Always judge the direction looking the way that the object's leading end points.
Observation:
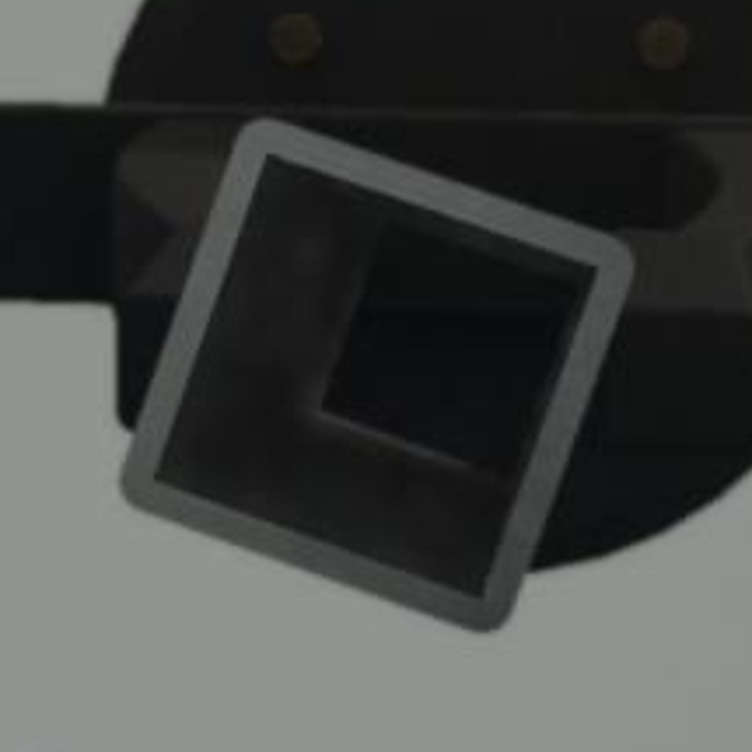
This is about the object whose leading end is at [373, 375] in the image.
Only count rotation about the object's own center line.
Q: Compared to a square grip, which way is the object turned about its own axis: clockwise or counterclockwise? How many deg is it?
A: counterclockwise, 18°

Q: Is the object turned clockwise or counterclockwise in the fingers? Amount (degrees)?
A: counterclockwise, 18°

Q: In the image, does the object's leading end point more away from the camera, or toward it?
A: toward
